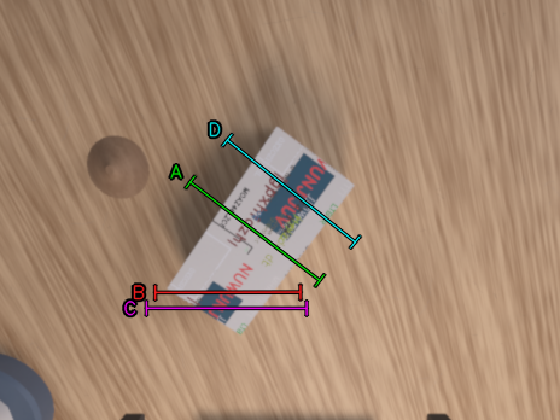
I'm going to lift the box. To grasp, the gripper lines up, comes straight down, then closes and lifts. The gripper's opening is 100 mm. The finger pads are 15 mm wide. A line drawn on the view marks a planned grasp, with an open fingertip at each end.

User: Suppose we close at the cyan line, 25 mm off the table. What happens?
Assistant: It's held firmly, and lifts cleanly.
